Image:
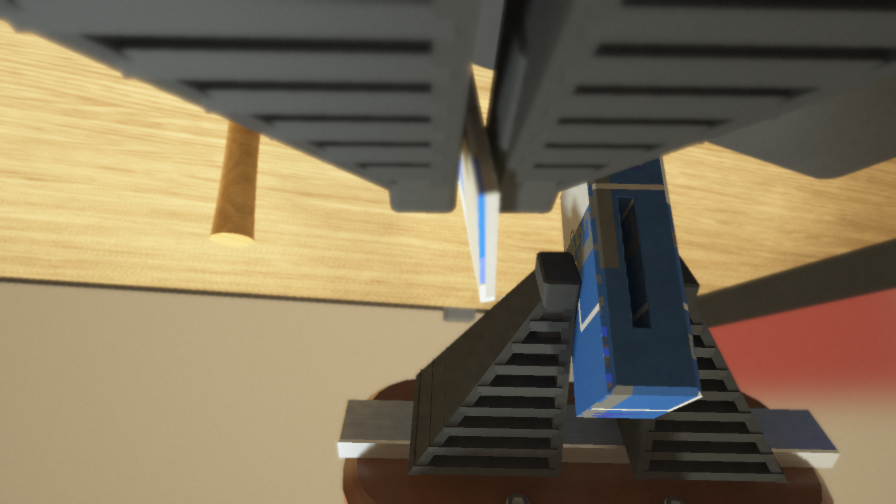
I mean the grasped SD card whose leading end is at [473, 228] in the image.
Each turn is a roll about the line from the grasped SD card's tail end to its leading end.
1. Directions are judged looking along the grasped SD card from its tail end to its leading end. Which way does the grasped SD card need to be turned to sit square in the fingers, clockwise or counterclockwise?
Clockwise
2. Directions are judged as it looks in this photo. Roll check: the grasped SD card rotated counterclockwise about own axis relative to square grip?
Yes
